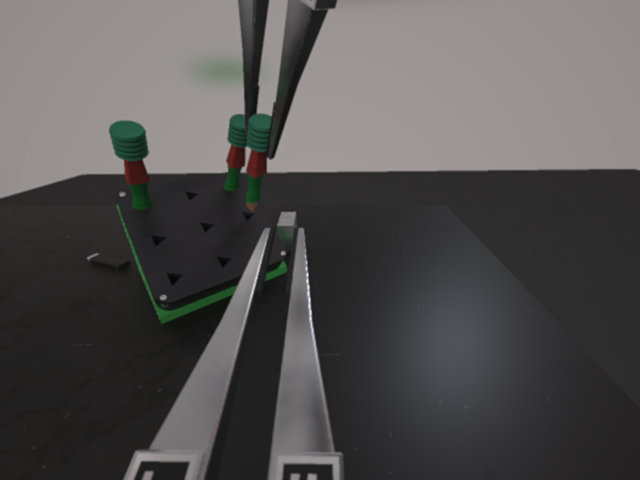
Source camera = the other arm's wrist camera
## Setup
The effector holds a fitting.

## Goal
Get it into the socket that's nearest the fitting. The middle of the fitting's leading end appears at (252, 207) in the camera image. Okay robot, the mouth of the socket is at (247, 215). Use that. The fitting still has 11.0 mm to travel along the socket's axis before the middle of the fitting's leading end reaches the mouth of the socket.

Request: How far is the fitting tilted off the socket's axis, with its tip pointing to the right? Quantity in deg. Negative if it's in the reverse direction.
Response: 5
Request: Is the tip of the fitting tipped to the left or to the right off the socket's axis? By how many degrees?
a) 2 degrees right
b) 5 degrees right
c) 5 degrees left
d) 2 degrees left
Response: b
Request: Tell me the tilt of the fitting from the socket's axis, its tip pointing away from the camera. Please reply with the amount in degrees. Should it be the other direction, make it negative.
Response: -2
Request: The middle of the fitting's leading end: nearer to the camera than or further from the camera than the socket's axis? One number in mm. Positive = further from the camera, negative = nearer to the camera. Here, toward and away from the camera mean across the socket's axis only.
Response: 1
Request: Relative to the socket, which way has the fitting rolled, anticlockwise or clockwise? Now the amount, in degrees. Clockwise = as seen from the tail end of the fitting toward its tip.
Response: Hard to tell from this view: probably between 3 degrees clockwise and 25 degrees anticlockwise. A closer look or another angle would help.
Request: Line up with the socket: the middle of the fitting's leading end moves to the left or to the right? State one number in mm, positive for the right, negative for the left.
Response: -2
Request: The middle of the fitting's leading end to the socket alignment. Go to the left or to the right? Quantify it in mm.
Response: Left, 2 mm
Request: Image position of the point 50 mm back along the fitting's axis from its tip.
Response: (257, 166)
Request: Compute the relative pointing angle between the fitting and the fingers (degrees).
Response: 0 degrees
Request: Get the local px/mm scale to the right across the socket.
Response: 1.1
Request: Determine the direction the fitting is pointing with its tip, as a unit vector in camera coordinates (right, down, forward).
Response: [-0.27, 0.57, 0.78]
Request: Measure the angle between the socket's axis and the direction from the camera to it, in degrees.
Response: 37 degrees
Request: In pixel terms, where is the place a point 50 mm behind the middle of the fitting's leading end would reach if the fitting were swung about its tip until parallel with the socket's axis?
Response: (262, 170)
